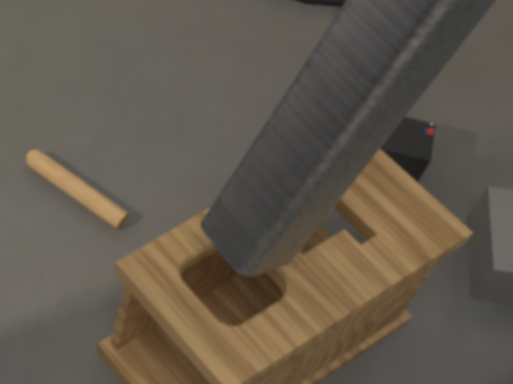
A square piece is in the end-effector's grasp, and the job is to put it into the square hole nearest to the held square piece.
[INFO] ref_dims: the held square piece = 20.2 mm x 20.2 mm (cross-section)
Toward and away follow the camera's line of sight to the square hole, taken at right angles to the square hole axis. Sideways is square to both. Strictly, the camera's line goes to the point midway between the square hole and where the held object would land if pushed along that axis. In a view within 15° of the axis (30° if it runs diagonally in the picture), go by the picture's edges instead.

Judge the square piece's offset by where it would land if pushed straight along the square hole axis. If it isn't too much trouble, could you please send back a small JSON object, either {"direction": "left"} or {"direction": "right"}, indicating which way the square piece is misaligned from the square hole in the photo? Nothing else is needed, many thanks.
{"direction": "left"}
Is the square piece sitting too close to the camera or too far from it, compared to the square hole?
Too far
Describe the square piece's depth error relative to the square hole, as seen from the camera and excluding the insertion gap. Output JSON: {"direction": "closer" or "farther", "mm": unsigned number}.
{"direction": "farther", "mm": 1.1}
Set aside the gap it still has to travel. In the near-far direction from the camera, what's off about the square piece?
It's too far from the camera.
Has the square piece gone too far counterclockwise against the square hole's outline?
No
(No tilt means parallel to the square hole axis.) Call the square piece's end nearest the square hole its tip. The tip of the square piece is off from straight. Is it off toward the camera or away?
toward
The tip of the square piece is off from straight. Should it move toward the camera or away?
away
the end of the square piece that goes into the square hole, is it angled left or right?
left
